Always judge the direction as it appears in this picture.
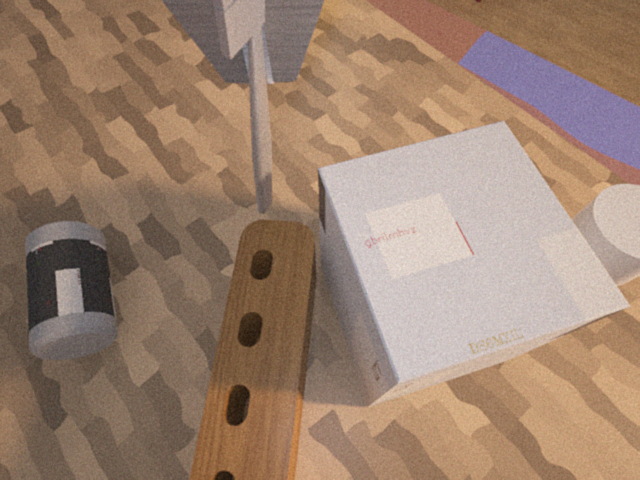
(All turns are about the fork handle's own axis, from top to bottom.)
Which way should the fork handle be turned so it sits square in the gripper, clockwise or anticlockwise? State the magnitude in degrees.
anticlockwise, 32°
